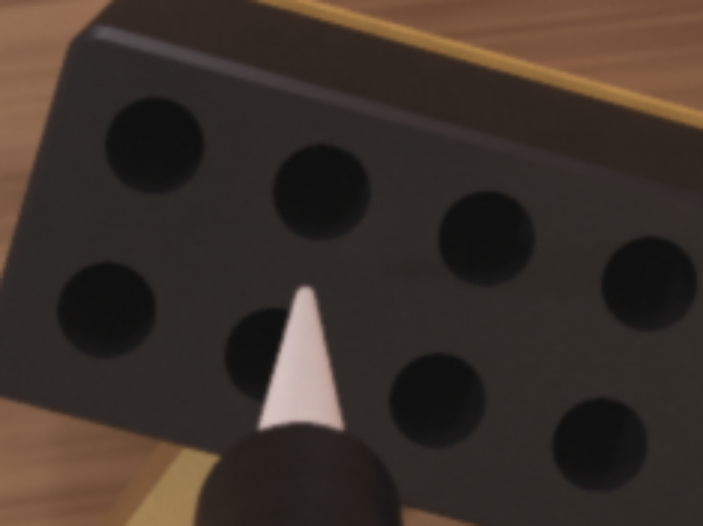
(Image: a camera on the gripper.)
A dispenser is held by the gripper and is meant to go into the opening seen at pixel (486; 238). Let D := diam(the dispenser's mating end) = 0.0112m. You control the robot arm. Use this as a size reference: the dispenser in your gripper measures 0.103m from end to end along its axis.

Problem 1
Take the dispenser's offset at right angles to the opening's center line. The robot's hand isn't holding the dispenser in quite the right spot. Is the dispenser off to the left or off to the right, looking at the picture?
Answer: It's off to the left.
